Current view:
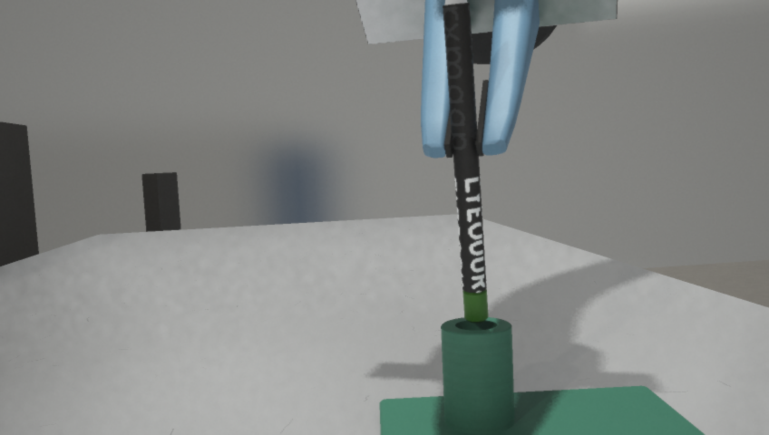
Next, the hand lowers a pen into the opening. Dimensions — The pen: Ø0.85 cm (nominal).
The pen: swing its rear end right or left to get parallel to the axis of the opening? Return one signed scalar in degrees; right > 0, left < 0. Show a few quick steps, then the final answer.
Leading end at (476,319)
50 mm back along its center line: (467,182)
If it were straight, that would be at (471,179)
The difference has a component of 4.0 px left
At about 2.94 px/mm, that's 4.0 / 2.94 = 1.4 mm
Its rear end leans asin(1.4 / 50) = 2° that way, so its leading end points right
Final answer: 2
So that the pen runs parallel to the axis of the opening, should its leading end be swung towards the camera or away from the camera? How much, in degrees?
towards, 10°
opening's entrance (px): (476,324)
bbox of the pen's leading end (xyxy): [467, 315, 485, 323]
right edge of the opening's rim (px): (497,324)
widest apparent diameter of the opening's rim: 42 px
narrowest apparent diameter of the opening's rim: 10 px
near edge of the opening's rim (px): (476,330)
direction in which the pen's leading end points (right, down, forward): [0.10, 0.96, 0.25]
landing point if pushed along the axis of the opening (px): (476,324)
